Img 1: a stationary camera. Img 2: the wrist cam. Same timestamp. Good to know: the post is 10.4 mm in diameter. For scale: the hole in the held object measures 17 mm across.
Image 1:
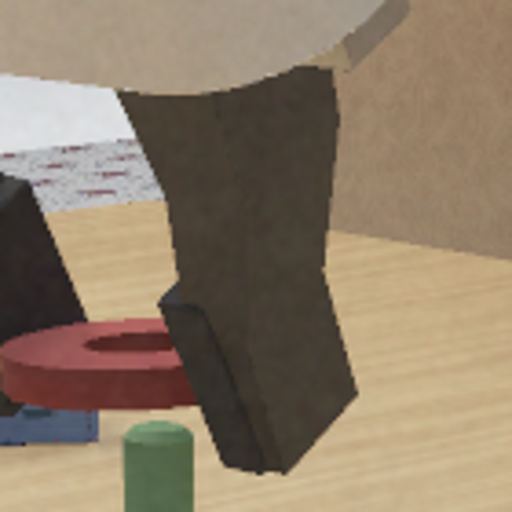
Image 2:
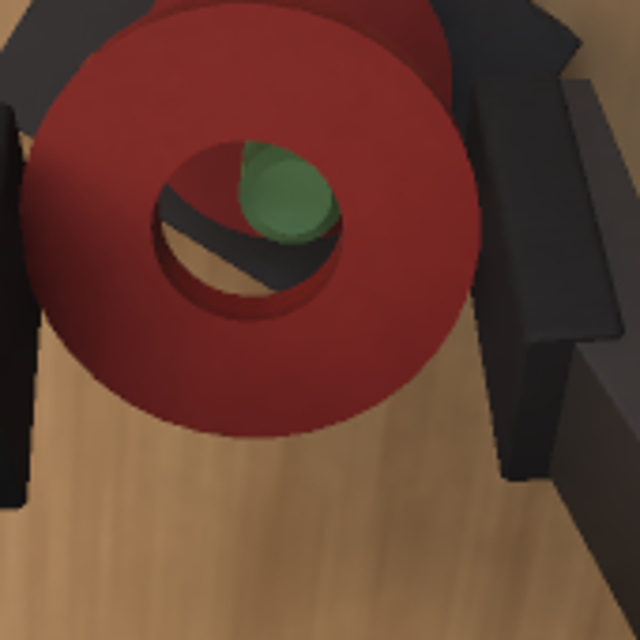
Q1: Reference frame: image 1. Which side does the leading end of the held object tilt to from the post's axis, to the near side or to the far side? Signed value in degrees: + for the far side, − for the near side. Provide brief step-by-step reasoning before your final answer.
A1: If it were straight, the held object would be seen about 78° from end-on
It's seen about 79° from end-on
Its back end leans 79 - 78 = 1° to the far side, so its leading end points to the near side
So: -1
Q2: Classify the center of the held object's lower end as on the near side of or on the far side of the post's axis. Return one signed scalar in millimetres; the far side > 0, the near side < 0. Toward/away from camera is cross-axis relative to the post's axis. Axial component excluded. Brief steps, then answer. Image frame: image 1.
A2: Image 1: leading end at (142, 382), post at (158, 426)
Image 2: leading end at (251, 210), post at (292, 197)
Let g be the gap along the axis, d the offset away from image 1's camera, and s the offset to the right in image 1
s ≈ -2.2 mm
In image 1 it looks 6.4 mm out along the axis: 0.98 g + 0.22 d = 6.4
In image 2 it looks 1.2 mm out along the axis: 0.3 g - 0.68 d - 0.67 s = 1.2
Solving: g = 5.9 mm, d = 3.0 mm
So: 3.0
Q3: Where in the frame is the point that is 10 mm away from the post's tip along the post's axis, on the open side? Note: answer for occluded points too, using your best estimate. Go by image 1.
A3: (157, 359)
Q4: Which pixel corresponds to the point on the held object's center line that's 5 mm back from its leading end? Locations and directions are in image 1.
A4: (141, 349)
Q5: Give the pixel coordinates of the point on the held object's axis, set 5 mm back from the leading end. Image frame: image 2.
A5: (247, 229)
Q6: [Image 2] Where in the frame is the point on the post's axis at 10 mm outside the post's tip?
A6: (292, 231)
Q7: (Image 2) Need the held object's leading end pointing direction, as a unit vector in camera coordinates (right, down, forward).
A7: [0.03, -0.32, 0.95]
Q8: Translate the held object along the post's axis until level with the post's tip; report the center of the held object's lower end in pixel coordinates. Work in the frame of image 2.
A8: (253, 191)
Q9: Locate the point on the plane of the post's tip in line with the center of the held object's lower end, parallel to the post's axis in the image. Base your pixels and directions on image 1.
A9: (143, 422)
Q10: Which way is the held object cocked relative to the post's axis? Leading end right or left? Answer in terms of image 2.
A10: Right
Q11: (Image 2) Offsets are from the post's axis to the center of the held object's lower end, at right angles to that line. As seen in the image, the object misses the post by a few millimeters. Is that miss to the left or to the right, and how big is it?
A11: To the left, 3.8 mm
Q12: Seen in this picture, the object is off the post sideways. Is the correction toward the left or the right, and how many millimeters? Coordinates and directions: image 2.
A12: Toward the right, 3.8 mm
